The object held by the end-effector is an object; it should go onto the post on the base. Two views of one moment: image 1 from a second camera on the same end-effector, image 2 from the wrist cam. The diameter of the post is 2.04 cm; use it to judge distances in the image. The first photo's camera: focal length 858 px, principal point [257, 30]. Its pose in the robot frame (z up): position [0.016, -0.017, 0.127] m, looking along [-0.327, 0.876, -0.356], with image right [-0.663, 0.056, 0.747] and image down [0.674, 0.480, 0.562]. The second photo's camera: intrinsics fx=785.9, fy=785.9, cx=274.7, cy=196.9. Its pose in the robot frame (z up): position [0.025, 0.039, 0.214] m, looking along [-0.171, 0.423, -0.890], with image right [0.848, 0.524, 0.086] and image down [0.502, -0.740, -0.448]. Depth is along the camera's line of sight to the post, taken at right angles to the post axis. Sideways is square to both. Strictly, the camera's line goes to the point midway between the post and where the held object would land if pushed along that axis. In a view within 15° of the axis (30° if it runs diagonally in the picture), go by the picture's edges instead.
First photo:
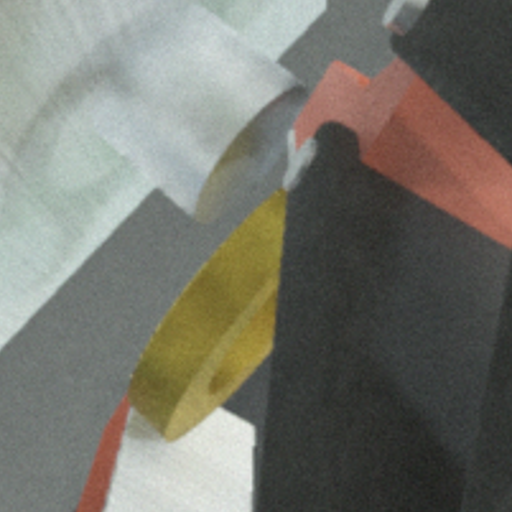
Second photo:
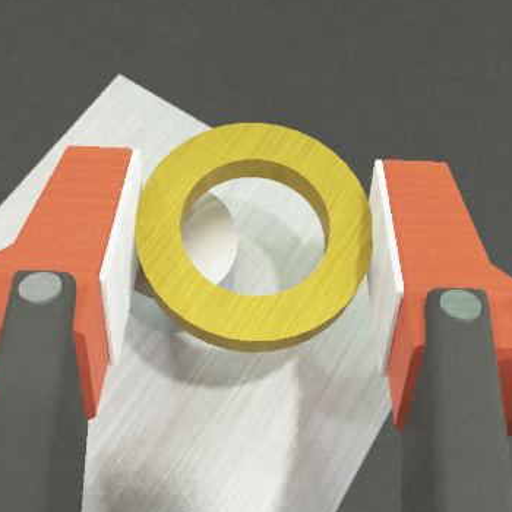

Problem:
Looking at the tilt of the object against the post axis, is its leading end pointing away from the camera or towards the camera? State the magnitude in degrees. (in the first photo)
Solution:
0 degrees
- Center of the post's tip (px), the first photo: [254, 154]
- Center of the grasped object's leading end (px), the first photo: [235, 281]
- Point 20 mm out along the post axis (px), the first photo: [390, 266]
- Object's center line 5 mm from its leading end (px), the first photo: [268, 311]
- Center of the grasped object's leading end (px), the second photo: [253, 240]
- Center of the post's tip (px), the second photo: [173, 239]
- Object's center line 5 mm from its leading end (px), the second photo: [255, 226]
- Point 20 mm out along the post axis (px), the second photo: [168, 180]
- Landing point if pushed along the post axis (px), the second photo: [250, 259]
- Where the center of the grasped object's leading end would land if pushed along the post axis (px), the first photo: [188, 239]
